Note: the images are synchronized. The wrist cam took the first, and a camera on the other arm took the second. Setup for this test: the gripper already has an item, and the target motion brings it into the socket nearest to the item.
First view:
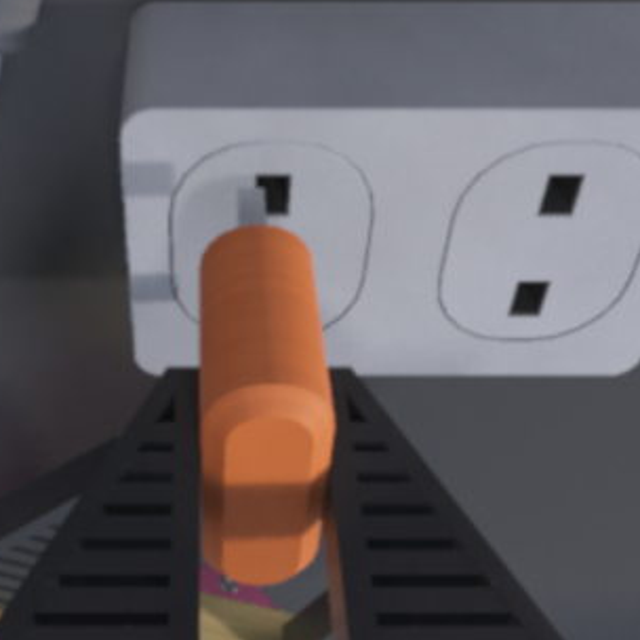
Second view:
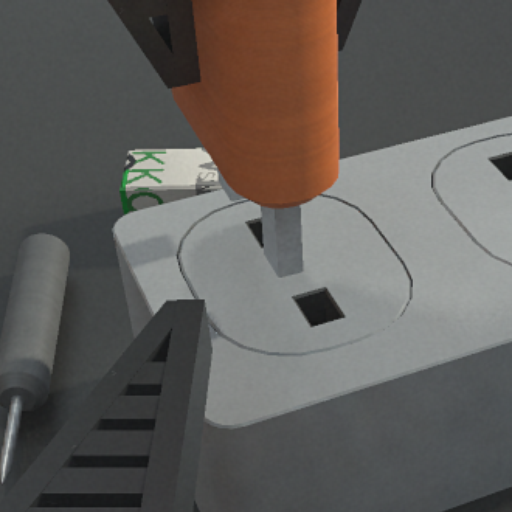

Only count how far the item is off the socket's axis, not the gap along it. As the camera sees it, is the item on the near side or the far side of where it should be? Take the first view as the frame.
the near side
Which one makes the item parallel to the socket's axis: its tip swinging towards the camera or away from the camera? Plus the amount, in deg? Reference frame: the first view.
0°
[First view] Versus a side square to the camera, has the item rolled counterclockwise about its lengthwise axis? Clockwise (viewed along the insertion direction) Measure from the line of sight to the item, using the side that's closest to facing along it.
no
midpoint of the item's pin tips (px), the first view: (247, 259)
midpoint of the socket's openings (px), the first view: (269, 249)
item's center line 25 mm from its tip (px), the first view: (255, 368)
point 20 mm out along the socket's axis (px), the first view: (274, 329)
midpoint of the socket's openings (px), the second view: (292, 267)
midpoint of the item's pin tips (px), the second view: (259, 226)
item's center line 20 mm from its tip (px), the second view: (250, 115)
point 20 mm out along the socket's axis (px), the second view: (285, 162)
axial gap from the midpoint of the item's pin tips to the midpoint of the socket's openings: 7 mm
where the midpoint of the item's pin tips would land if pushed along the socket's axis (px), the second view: (262, 261)
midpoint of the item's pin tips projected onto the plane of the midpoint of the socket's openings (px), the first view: (246, 233)
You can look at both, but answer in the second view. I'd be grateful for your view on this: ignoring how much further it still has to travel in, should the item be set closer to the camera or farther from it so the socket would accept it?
closer
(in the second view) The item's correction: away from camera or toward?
Toward the camera.
